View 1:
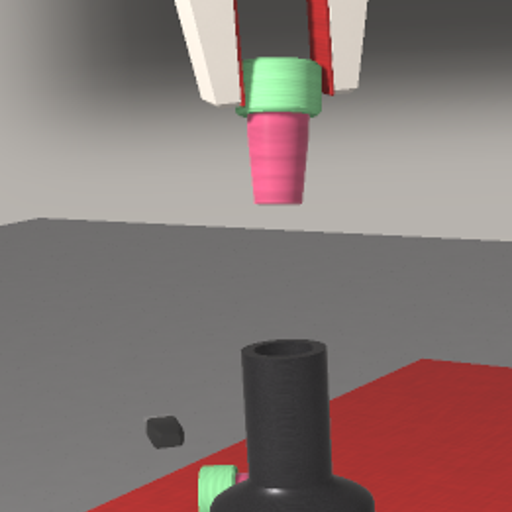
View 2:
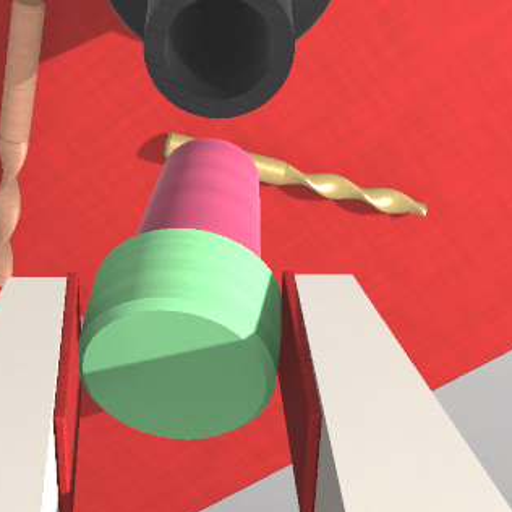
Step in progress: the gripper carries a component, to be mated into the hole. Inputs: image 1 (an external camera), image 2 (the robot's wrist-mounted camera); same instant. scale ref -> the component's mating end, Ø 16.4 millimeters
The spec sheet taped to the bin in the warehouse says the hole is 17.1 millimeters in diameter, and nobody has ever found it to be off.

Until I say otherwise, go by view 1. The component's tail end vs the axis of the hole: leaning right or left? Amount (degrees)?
right, 3°
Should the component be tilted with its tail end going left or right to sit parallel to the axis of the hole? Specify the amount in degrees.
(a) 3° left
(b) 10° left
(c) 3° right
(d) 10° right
a
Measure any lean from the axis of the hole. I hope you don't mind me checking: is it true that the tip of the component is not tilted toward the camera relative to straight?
No
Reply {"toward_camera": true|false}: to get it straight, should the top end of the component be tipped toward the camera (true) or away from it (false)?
{"toward_camera": true}
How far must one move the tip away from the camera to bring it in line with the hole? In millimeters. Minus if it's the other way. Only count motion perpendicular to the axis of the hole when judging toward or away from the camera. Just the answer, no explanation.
-1
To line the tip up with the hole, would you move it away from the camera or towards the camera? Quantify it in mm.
towards, 1 mm
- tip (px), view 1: (278, 203)
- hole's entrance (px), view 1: (283, 348)
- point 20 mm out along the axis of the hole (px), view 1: (280, 276)
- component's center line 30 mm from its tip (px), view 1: (278, 89)
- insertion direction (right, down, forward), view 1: [0.05, 0.96, 0.27]
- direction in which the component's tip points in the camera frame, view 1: [0.00, 0.99, 0.11]
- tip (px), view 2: (211, 178)
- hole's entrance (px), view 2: (218, 49)
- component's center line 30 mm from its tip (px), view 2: (181, 336)
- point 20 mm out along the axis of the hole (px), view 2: (218, 107)
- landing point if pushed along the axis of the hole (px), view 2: (213, 53)
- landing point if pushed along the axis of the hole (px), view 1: (285, 347)
